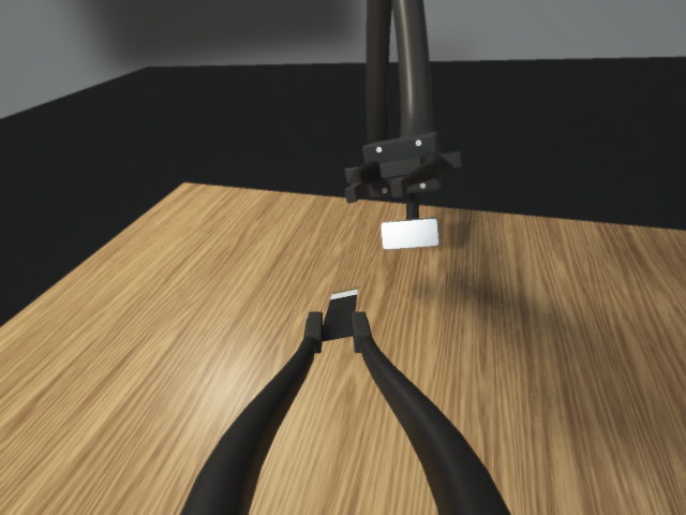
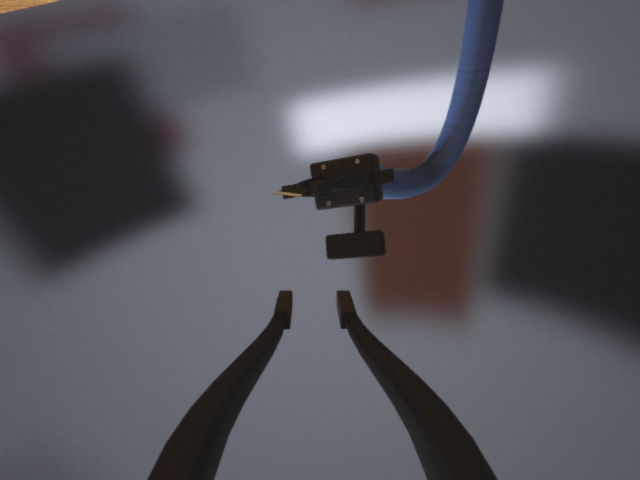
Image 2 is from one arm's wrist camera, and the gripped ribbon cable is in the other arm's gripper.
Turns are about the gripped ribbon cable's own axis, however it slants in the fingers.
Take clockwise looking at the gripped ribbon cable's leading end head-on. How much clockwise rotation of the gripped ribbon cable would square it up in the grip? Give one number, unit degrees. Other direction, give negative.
-15.7
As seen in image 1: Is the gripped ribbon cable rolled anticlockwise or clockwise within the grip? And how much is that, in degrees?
anticlockwise, 15.7 degrees
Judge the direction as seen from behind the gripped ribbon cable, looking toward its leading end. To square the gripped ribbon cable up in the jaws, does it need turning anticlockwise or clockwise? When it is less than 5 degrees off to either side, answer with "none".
clockwise
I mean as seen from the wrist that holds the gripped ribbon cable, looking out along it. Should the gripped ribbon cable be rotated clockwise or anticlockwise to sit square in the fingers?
clockwise
